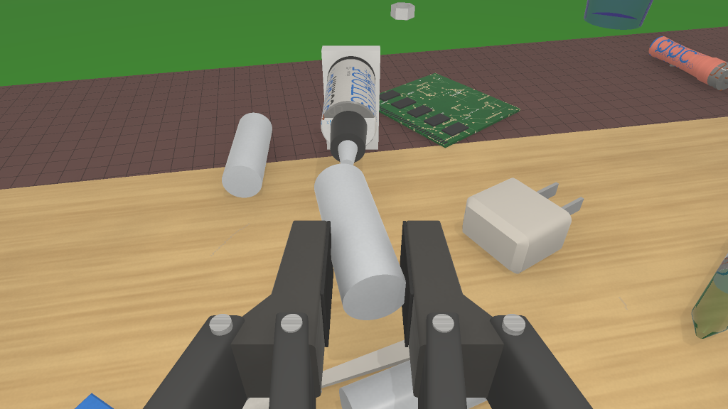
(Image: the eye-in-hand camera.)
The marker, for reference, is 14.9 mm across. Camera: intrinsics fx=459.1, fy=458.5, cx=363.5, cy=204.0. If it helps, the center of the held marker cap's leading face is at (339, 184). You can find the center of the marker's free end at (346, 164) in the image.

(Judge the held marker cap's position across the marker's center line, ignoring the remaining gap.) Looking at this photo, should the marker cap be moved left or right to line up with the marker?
It should be moved right.
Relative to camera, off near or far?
Far
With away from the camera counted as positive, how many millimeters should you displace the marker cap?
-2 mm
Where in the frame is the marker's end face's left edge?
(340, 164)
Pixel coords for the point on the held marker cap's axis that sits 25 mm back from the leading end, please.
(355, 232)
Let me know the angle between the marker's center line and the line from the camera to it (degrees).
34
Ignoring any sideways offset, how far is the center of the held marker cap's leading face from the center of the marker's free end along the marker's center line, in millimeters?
10 mm
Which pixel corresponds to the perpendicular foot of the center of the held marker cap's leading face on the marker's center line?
(346, 180)
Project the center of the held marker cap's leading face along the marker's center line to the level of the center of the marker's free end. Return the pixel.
(340, 168)
